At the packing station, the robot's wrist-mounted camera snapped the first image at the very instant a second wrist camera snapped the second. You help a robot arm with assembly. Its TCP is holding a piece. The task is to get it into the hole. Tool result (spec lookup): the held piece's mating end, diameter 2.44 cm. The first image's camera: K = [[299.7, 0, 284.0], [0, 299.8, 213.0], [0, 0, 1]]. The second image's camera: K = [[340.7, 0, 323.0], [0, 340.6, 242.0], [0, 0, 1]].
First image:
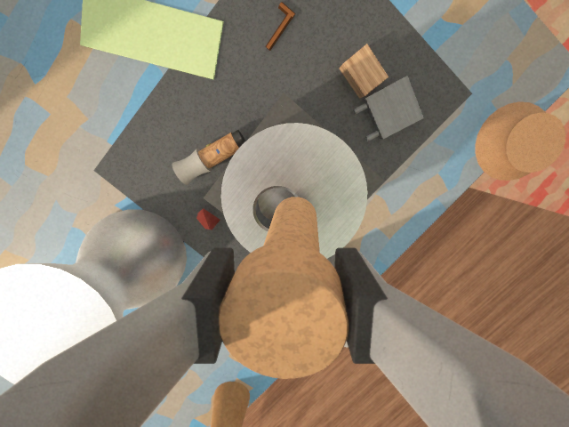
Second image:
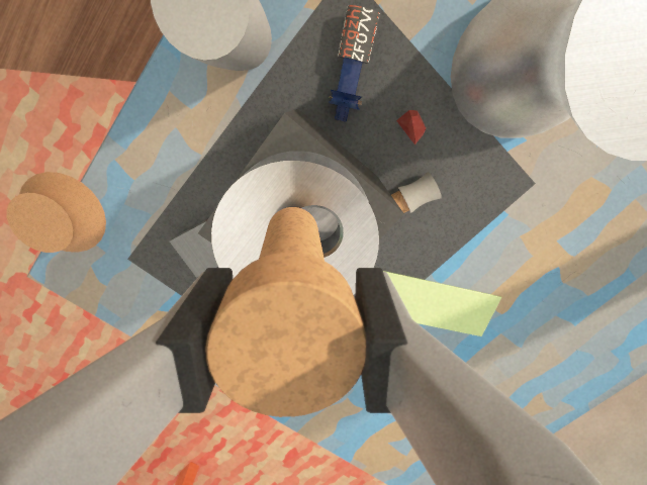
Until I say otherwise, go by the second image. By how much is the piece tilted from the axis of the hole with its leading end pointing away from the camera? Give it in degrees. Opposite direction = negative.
4

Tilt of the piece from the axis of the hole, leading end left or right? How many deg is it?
Left, 4°
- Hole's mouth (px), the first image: x=277, y=210
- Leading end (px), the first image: x=295, y=217
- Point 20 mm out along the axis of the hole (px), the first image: x=276, y=219
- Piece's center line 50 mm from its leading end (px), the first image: x=290, y=256
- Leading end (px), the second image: x=292, y=231
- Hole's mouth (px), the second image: x=314, y=232
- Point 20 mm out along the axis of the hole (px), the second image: x=313, y=248
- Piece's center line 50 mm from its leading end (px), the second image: x=291, y=274
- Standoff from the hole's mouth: 6 mm
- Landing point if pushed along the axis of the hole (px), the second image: x=293, y=227
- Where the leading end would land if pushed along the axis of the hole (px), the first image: x=295, y=214

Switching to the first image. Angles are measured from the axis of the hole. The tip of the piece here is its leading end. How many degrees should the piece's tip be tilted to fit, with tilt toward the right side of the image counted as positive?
-4°
